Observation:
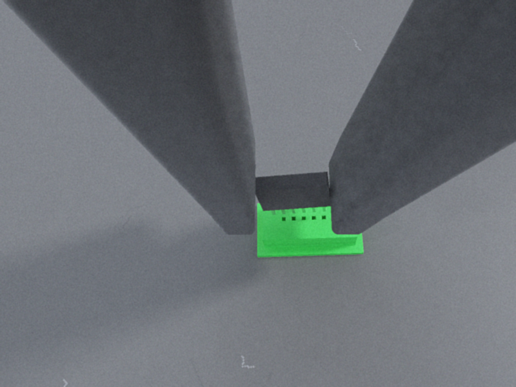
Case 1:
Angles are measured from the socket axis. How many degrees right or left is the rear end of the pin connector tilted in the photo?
4.5° left.
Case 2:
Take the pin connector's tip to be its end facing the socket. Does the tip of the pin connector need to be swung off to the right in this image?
No.
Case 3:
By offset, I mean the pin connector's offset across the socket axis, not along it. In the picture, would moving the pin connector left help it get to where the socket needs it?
No
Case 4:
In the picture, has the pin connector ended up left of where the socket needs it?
Yes
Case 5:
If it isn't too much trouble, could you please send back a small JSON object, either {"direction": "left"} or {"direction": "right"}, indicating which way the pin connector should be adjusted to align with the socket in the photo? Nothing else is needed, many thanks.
{"direction": "right"}
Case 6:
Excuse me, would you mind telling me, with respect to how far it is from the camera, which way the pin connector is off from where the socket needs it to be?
Too far from the camera
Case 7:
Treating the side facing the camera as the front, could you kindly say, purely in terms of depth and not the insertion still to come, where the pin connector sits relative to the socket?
Behind it
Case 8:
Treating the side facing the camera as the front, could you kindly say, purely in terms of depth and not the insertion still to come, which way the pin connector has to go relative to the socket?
Toward the front
